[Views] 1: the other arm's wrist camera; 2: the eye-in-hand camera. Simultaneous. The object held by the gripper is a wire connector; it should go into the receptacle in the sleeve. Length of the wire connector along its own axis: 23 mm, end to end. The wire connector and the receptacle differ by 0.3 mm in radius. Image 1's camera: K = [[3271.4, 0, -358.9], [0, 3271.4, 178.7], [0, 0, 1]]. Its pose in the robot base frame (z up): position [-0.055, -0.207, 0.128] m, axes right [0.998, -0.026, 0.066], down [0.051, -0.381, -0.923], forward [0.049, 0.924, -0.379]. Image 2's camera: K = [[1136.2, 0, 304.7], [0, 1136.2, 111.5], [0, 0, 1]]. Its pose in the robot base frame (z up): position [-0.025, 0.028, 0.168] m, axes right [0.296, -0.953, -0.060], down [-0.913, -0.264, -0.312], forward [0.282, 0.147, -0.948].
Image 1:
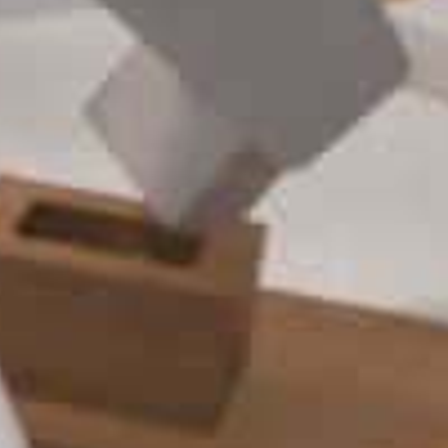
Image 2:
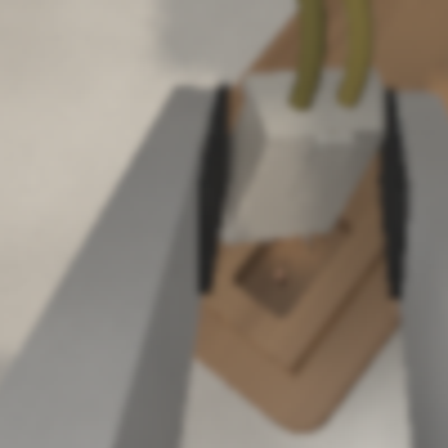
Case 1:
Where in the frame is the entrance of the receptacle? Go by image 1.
[111, 233]
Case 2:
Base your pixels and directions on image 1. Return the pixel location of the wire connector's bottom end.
[153, 173]
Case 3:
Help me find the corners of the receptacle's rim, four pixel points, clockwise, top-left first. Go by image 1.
[33, 198], [211, 231], [192, 270], [9, 235]
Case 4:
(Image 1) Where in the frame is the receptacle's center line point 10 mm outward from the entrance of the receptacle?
[125, 123]
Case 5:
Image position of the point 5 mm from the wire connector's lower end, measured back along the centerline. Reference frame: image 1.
[188, 132]
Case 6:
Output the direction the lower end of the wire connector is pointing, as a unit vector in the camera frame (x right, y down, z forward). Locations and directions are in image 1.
[-0.50, 0.70, 0.52]
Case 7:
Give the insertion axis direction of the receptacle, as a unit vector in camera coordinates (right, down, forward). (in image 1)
[-0.07, 0.92, 0.38]
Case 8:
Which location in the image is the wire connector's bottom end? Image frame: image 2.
[269, 210]
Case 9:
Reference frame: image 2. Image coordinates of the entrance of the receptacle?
[292, 253]
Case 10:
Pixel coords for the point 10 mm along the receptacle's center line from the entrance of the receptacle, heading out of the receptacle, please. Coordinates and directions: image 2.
[286, 237]
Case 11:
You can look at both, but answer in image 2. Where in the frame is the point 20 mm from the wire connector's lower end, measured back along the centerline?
[316, 116]
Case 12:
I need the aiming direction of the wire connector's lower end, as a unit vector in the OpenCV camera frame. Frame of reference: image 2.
[-0.29, 0.61, 0.74]
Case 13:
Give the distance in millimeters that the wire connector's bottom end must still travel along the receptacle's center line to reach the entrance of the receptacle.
4.1 mm
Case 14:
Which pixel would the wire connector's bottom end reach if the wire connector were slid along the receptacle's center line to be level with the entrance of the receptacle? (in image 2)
[272, 218]
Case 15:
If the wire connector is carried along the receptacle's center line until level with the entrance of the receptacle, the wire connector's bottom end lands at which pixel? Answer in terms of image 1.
[147, 217]
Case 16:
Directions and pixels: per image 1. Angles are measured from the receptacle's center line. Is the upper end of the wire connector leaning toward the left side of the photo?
No
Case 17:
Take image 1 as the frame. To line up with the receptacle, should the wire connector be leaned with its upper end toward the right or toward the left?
Its upper end should be leaned toward the left.
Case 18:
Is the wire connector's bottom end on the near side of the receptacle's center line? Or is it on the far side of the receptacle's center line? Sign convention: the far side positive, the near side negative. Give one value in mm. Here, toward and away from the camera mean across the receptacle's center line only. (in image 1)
4.7
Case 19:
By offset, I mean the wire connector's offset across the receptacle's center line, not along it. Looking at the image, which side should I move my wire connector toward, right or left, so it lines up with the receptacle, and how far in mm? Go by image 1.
Left, 2.9 mm
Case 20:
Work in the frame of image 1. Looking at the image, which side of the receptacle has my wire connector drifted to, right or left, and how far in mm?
Right, 2.9 mm
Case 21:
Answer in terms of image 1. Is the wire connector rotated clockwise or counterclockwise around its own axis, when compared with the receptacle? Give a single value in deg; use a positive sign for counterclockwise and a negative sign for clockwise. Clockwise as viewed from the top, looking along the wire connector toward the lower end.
-36
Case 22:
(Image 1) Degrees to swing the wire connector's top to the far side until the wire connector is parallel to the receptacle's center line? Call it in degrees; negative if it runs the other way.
8
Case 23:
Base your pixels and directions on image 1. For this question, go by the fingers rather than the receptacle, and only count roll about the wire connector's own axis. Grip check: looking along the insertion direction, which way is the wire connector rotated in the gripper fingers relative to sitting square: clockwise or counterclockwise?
Counterclockwise
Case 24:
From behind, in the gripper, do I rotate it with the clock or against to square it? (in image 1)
with
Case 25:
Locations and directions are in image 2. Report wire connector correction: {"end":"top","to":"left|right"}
{"end":"top","to":"left"}
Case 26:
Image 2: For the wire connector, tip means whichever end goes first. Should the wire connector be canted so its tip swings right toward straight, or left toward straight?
Right
